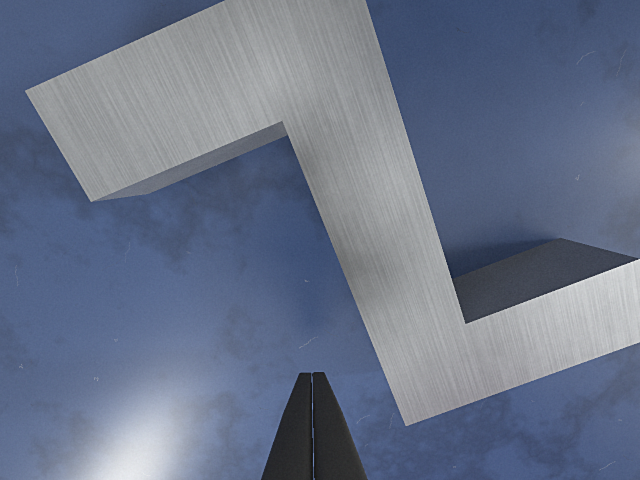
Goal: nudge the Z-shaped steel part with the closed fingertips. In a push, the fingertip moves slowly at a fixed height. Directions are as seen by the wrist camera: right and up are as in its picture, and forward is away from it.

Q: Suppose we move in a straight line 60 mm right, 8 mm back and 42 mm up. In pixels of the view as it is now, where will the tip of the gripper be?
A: (510, 257)

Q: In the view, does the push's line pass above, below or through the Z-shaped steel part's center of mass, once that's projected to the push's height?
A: Below it

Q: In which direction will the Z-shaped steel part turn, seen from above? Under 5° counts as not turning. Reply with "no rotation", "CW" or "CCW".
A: CCW

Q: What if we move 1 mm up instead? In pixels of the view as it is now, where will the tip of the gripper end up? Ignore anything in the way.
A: (312, 382)

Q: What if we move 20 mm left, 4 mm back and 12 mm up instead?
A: (249, 354)

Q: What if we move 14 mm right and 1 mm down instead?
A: (353, 388)
